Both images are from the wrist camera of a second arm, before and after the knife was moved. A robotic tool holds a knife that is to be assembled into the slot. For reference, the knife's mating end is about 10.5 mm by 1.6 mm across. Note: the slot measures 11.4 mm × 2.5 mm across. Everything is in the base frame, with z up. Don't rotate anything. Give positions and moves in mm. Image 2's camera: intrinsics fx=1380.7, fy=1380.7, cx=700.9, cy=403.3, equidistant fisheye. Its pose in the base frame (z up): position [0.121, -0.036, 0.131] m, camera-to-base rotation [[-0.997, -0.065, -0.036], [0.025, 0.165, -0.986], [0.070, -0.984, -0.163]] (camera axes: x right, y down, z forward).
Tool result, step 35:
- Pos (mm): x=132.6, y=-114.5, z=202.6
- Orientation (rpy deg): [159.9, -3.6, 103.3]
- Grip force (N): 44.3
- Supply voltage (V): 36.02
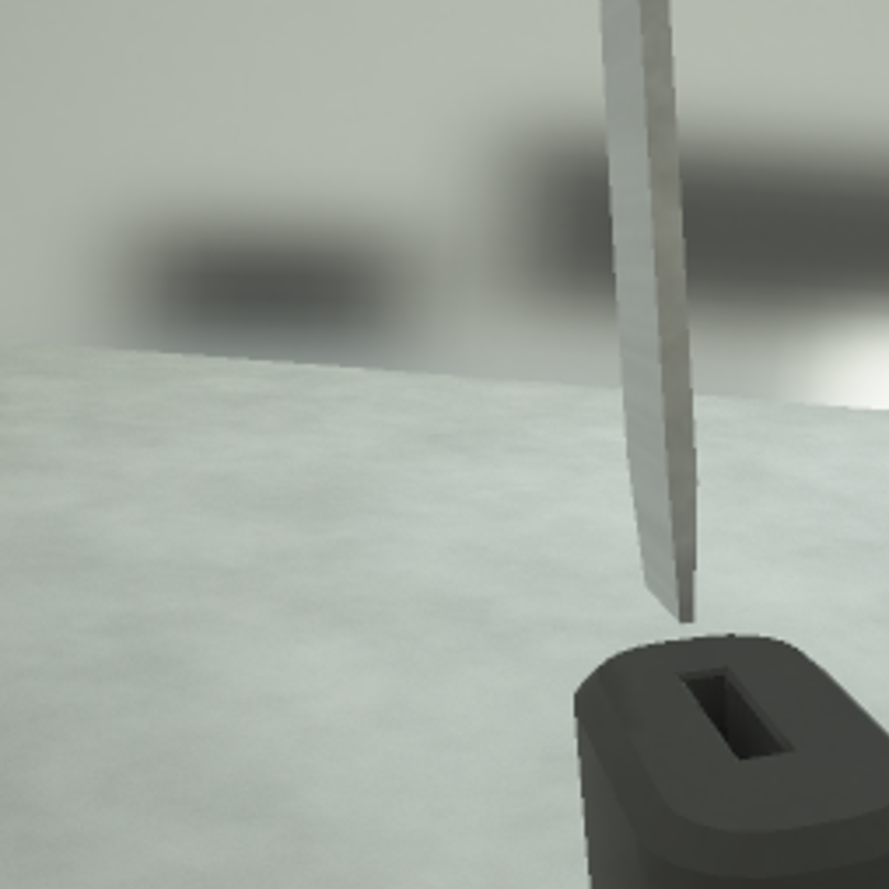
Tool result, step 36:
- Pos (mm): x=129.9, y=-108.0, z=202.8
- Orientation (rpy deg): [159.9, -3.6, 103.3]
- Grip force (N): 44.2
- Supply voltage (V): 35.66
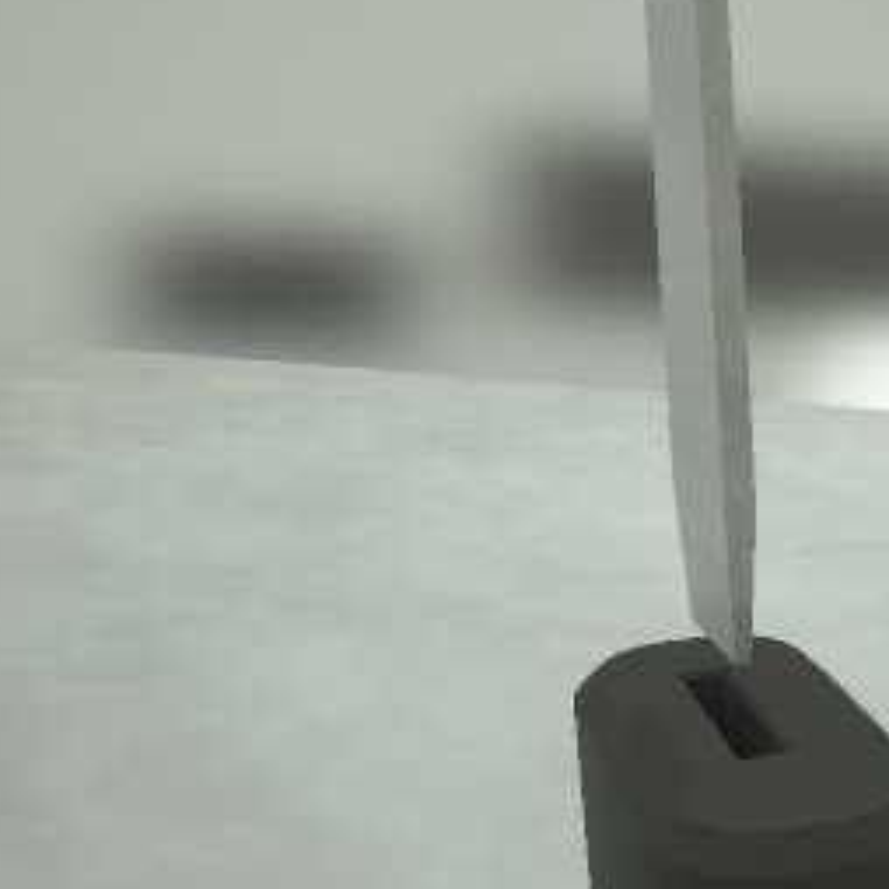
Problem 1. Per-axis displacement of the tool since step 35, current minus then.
x=-2.7, y=6.5, z=0.2
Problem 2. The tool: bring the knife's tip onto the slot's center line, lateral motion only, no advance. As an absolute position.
x=129.5, y=-106.5, z=202.8
